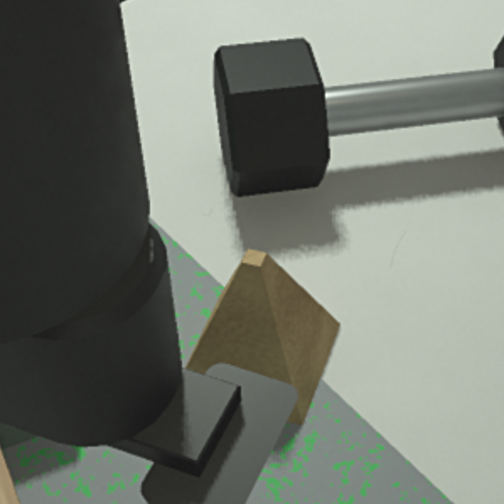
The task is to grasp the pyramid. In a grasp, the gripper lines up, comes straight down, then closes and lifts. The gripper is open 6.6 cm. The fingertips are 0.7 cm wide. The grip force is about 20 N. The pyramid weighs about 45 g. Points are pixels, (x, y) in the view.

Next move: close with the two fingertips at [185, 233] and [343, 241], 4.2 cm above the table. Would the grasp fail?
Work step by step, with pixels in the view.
Way in: clear.
Between the pads: nothing. They close 1.4 cm to the side of it.
Answer: Yes.
